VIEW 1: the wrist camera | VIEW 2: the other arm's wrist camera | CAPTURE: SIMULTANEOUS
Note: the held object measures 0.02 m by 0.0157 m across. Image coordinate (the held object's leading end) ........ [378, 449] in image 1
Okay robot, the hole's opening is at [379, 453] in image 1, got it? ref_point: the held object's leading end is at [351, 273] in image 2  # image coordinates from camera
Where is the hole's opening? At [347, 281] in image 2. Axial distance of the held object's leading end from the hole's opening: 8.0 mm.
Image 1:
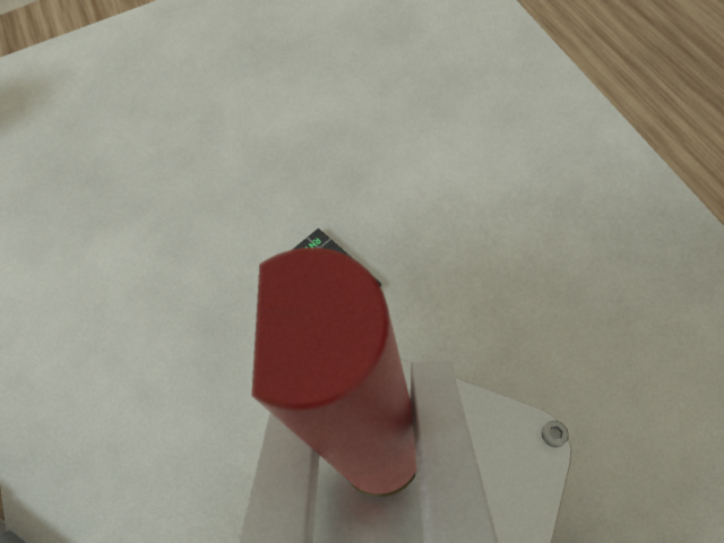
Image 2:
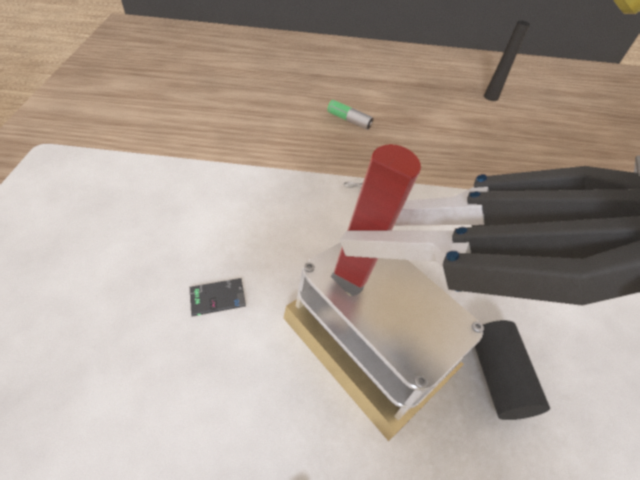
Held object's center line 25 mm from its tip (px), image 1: [366, 428]
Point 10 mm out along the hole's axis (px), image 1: [380, 444]
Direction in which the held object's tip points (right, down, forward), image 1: [0.12, 0.42, 0.90]
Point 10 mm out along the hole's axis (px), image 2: [350, 270]
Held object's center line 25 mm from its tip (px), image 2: [361, 249]
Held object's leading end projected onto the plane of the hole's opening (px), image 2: [348, 282]
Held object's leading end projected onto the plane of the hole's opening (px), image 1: [378, 456]
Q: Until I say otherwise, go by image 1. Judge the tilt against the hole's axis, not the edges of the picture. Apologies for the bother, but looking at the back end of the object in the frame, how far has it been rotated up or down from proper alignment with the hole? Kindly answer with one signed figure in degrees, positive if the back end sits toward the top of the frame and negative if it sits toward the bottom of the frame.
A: -3°
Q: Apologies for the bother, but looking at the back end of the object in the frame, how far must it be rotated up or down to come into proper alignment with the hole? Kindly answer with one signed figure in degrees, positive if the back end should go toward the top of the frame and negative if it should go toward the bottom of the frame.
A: +3°
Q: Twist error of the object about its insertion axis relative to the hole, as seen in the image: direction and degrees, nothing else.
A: counterclockwise 22°
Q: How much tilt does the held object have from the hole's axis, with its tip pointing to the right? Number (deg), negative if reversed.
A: 6
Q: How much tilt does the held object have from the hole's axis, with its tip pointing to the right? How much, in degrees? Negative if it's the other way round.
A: 6
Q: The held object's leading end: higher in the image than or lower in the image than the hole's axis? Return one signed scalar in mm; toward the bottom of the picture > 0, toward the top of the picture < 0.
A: 0.8
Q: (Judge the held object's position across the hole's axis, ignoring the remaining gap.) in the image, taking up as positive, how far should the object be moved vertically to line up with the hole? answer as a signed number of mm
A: +0.8 mm
